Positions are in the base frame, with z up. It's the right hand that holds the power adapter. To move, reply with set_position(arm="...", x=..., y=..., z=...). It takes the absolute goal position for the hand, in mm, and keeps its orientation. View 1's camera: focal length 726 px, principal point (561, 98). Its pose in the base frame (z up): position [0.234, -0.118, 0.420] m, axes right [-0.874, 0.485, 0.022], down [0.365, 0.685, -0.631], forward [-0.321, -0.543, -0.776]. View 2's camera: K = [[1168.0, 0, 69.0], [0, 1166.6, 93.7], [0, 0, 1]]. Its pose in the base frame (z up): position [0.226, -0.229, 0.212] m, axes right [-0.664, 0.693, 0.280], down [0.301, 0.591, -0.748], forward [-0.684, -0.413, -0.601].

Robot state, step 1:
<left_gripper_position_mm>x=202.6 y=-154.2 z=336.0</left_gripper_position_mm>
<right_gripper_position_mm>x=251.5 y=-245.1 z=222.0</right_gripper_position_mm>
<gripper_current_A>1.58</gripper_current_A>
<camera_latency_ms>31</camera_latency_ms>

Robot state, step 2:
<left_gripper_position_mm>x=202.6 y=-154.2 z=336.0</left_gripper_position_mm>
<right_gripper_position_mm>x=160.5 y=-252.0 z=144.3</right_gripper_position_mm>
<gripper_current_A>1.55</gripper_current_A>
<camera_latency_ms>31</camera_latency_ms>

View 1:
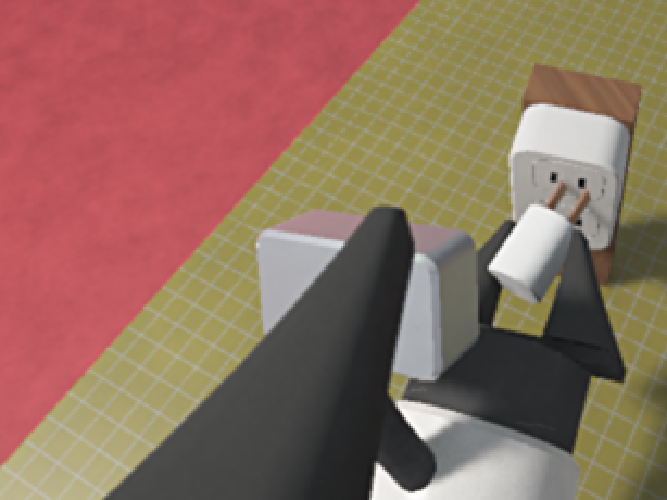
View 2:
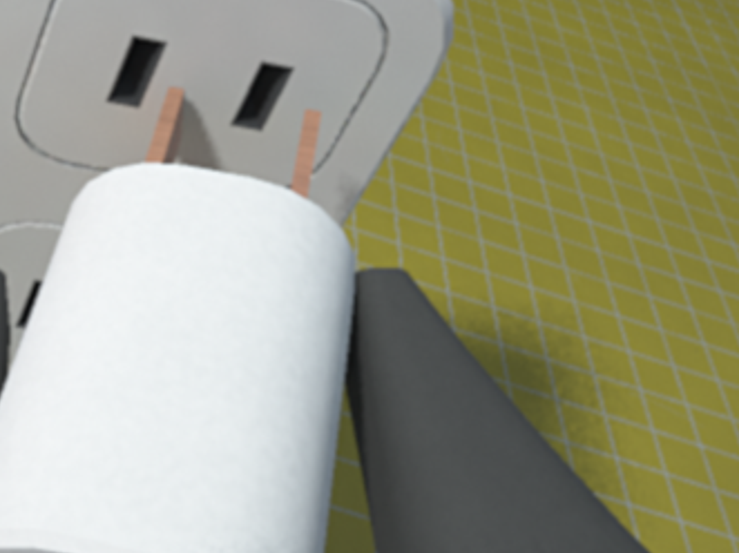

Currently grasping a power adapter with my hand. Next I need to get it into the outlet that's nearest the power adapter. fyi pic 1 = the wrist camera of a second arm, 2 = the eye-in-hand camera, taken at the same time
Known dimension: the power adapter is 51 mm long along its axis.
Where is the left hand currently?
x=202.6 y=-154.2 z=336.0
